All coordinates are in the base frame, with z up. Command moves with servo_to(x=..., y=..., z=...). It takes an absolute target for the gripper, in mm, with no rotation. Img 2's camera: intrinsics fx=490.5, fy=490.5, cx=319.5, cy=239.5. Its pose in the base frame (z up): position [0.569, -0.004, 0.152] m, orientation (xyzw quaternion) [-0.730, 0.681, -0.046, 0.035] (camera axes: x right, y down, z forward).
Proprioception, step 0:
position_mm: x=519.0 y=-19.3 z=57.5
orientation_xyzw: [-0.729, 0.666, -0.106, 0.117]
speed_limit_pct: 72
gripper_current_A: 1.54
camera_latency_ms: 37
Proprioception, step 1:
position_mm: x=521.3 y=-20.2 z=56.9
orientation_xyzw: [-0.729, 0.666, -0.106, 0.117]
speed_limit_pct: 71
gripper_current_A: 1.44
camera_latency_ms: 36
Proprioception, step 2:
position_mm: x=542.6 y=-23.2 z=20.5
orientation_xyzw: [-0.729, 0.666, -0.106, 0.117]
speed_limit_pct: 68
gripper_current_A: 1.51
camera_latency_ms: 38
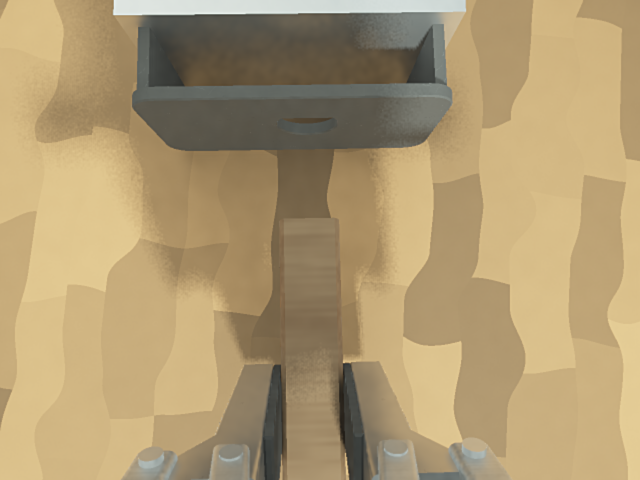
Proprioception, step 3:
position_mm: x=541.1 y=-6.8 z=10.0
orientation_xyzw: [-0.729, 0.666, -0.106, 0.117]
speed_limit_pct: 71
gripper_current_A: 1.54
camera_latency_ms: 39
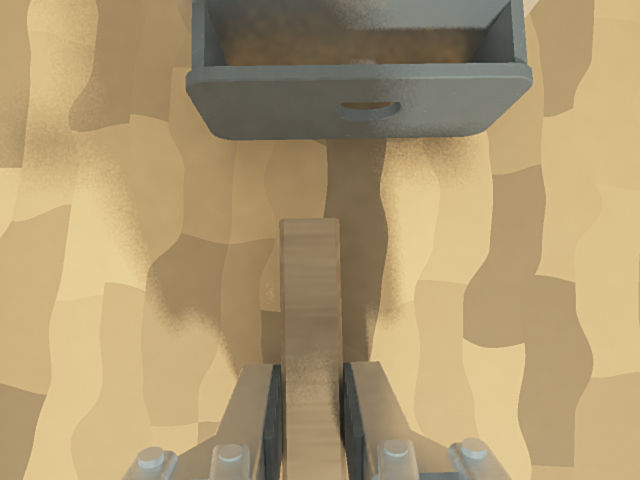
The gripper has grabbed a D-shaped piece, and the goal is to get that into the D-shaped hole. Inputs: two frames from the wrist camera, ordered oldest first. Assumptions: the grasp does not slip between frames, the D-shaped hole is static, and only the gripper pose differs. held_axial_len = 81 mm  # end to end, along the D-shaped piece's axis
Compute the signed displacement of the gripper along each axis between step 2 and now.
x=-1.5 y=16.4 z=-10.5
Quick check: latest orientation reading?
[-0.729, 0.666, -0.106, 0.117]
